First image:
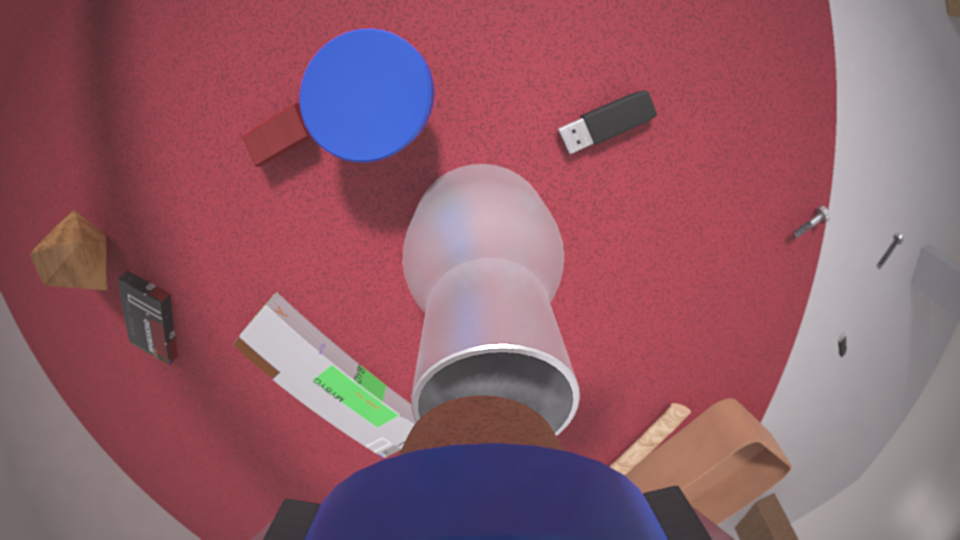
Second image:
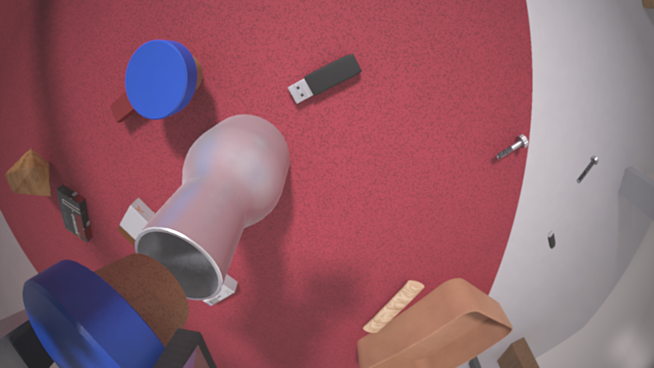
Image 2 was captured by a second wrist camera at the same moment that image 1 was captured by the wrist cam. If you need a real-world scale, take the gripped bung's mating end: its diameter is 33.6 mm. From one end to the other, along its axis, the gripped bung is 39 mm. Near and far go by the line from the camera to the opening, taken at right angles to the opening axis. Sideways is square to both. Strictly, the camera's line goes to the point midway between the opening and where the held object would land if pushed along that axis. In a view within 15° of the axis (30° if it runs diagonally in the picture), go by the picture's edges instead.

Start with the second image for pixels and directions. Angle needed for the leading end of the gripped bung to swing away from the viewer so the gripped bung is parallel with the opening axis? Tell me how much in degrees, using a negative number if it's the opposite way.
-12

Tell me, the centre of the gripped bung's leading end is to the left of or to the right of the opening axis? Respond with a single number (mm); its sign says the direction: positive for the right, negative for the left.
-3.2

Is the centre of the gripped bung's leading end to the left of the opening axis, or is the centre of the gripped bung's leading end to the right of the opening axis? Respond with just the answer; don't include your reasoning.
left

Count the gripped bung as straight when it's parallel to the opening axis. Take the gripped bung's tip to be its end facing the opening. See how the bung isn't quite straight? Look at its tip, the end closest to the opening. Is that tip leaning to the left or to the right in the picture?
Right

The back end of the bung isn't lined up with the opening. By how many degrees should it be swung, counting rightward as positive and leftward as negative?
+12°
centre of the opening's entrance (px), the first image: (496, 411)
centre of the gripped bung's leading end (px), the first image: (481, 460)
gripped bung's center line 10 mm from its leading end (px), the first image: (482, 496)
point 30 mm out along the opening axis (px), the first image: (506, 539)
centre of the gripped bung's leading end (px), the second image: (151, 293)
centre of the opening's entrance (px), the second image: (175, 268)
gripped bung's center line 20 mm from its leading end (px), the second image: (117, 327)
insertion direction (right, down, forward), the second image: [-0.03, -0.45, 0.89]
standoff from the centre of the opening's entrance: 13.5 mm
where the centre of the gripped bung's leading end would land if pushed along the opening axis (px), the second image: (167, 266)
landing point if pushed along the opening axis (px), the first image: (479, 409)

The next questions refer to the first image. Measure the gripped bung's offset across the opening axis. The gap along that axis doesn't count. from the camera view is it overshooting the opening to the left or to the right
to the left

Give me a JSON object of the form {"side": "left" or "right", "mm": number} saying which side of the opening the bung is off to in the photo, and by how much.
{"side": "left", "mm": 3.6}
